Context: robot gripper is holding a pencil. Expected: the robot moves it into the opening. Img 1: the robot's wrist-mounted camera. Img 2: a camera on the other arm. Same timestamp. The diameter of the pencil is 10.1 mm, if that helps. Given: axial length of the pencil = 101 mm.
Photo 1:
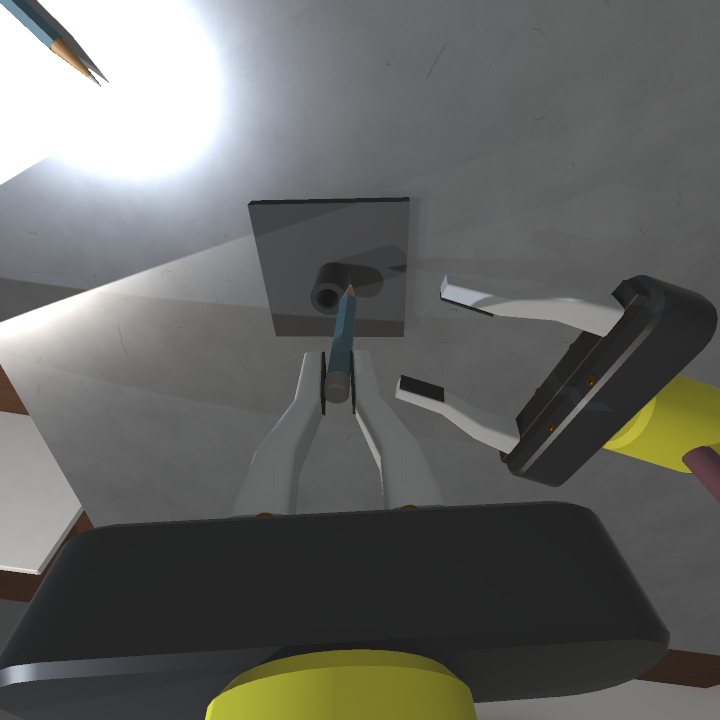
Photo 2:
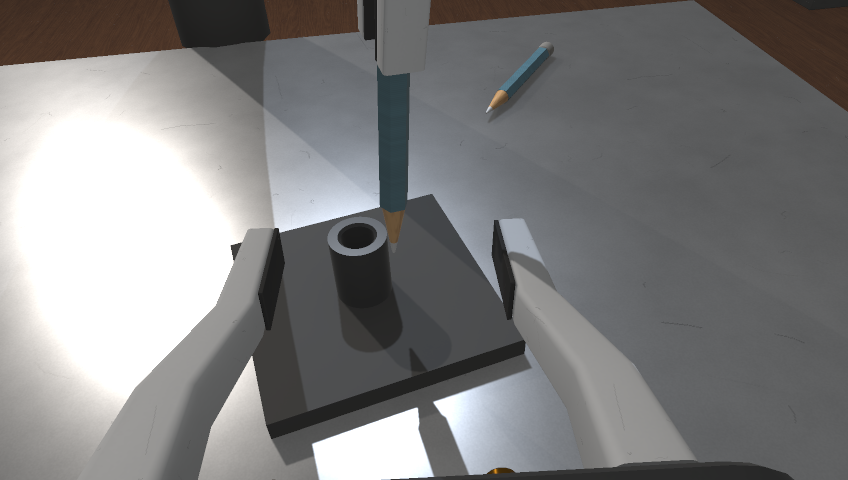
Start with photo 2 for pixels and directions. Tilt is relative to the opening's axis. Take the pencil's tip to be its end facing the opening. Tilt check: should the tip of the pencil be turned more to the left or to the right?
right

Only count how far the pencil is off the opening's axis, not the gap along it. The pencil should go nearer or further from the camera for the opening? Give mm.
Further, 12 mm.

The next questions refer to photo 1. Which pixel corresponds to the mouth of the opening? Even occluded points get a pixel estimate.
(328, 299)

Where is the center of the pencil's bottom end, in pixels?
(350, 284)

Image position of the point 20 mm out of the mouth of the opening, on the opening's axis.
(324, 316)

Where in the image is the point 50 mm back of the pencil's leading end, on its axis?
(345, 327)

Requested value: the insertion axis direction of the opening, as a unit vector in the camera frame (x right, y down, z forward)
[0.06, -0.63, 0.77]

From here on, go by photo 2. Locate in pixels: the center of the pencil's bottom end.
(393, 252)

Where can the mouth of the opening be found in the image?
(357, 235)

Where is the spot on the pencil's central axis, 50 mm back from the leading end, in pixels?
(393, 135)

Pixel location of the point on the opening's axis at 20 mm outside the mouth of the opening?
(351, 193)

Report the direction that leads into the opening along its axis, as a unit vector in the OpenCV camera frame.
[0.03, 0.75, 0.66]

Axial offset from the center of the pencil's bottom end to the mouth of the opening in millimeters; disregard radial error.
0 mm

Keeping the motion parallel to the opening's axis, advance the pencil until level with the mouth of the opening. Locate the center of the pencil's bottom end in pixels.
(393, 252)

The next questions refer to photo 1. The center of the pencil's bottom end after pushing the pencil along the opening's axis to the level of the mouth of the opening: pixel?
(350, 284)
